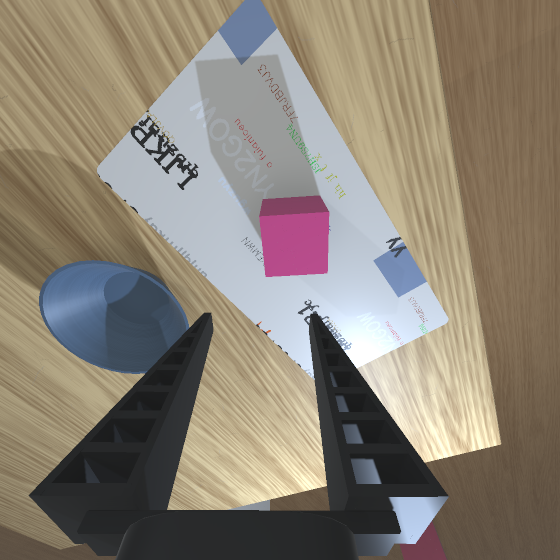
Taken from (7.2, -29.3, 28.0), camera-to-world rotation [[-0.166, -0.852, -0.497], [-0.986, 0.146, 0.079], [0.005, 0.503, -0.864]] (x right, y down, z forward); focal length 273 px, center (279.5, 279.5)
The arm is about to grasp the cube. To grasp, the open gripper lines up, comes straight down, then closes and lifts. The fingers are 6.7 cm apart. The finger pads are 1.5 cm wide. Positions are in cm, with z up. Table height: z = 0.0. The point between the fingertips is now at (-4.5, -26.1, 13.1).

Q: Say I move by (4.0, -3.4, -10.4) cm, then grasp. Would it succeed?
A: Yes.

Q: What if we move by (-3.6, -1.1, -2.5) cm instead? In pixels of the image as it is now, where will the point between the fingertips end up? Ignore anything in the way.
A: (284, 334)

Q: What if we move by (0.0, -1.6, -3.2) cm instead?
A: (283, 293)

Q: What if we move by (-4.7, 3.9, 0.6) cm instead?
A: (223, 380)

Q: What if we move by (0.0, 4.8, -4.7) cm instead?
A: (208, 294)

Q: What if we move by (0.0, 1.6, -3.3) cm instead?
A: (244, 298)

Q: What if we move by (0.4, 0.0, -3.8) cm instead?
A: (262, 288)

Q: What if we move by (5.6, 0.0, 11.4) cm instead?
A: (184, 448)

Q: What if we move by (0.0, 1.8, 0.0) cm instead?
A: (235, 325)
